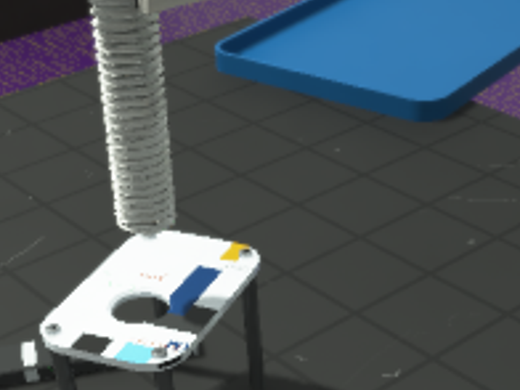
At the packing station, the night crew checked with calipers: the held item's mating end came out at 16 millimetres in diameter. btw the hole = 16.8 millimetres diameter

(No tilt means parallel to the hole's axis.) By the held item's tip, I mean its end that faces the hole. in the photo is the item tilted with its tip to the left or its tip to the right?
left
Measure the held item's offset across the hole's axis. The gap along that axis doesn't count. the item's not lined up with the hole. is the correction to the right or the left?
to the left
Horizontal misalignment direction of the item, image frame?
right
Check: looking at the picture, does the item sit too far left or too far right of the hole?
Too far right
